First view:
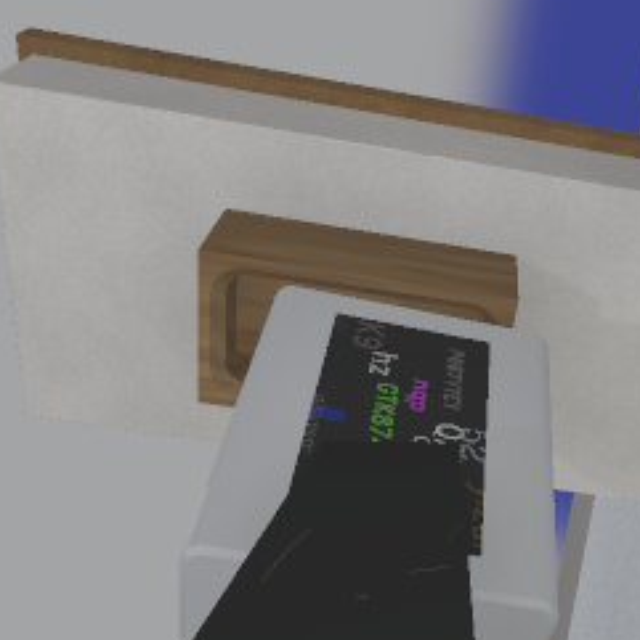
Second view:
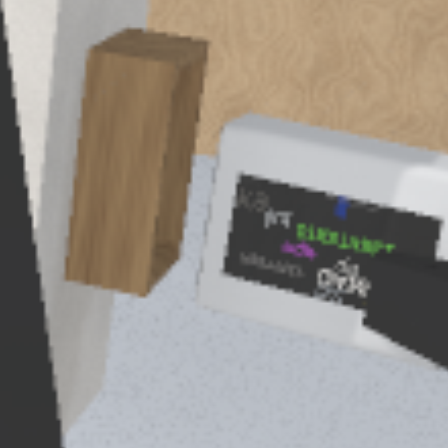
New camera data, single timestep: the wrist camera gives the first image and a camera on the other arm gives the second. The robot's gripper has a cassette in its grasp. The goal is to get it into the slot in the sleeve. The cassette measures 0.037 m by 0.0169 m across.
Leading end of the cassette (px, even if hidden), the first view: (407, 358)
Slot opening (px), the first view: (352, 353)
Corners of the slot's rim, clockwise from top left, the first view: (223, 277), (490, 318), (470, 422), (222, 386)
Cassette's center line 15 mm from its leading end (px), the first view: (396, 426)
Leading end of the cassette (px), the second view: (221, 209)
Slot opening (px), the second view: (177, 167)
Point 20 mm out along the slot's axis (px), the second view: (280, 187)
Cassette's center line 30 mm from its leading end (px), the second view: (371, 245)
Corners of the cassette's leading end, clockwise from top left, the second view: (221, 126), (248, 114), (220, 284), (193, 304)
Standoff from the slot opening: 8.4 mm
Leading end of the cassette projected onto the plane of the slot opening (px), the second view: (179, 200)
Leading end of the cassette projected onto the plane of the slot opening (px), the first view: (411, 330)
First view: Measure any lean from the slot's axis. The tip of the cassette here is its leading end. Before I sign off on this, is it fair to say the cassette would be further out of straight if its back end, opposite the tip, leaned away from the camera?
Yes
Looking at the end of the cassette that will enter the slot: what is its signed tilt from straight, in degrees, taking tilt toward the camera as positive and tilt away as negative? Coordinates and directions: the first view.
7°
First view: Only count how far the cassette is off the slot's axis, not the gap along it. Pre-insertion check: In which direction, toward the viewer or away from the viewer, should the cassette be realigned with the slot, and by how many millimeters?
Away from the viewer, 5.7 mm
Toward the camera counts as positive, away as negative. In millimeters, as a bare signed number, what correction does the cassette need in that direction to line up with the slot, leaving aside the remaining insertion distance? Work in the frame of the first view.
-5.7
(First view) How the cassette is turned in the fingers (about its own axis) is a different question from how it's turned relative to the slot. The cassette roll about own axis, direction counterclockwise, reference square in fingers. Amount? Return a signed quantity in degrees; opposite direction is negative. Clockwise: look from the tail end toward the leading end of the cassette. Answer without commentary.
-12
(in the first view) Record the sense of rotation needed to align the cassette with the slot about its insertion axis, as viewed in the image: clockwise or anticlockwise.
anticlockwise
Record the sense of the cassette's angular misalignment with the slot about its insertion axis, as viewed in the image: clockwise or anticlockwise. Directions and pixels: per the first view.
clockwise
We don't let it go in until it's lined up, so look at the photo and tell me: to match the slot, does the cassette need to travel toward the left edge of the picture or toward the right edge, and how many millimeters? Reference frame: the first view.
Toward the left edge, 7.7 mm
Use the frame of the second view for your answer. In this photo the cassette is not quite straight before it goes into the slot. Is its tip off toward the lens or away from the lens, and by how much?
Away from the lens, 6°
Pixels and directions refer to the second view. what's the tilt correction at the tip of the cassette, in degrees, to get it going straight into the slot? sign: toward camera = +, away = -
+6°
